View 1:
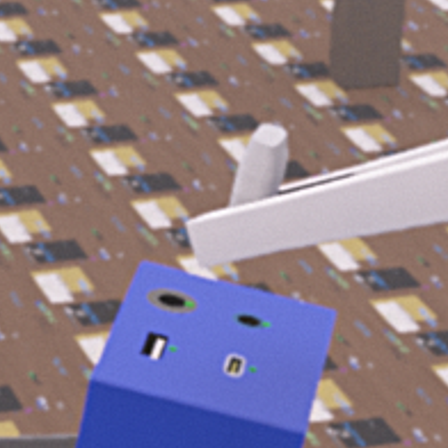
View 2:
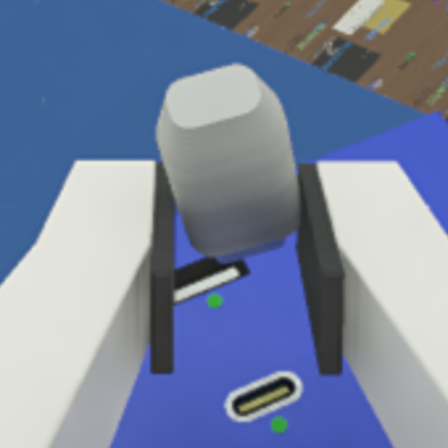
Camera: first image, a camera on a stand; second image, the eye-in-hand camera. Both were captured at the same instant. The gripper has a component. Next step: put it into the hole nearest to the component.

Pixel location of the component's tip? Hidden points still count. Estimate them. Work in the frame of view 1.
[242, 250]

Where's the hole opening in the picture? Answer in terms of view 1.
[234, 365]

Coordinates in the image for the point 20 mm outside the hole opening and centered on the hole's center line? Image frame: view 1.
[252, 289]

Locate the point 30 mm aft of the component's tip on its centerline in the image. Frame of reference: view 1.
[269, 136]

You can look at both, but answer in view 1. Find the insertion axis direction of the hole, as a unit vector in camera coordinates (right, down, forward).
[-0.24, 0.86, 0.46]

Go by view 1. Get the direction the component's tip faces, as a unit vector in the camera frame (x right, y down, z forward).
[-0.24, 0.79, 0.57]

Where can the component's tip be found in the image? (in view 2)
[250, 247]

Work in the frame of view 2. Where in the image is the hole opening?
[263, 396]

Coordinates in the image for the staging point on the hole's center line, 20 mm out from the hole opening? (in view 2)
[264, 317]

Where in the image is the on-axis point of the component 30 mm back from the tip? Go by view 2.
[213, 98]

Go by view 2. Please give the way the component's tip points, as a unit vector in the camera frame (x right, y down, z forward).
[0.17, 0.63, 0.76]

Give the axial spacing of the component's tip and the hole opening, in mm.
28.4 mm

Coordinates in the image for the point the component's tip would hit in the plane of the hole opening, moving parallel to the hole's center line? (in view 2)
[252, 366]

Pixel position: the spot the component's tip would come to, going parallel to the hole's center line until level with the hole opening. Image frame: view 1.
[216, 360]

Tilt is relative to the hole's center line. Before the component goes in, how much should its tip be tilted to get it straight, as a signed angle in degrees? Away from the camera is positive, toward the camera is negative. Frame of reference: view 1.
-7°

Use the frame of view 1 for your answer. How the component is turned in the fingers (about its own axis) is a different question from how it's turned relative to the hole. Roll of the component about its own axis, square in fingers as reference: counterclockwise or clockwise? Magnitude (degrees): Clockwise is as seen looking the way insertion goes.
Counterclockwise, 13 degrees

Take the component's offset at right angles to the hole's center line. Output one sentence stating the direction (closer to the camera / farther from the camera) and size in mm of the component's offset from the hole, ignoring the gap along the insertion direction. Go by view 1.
The component is 0.6 mm farther from the camera.

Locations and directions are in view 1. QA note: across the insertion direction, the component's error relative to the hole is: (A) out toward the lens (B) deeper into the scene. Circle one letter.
B

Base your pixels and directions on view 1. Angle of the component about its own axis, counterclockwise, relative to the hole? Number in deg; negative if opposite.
-12

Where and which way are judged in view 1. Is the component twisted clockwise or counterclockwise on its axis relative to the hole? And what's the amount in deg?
Clockwise, 12 degrees

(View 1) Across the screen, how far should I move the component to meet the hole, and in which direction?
4.3 mm to the right
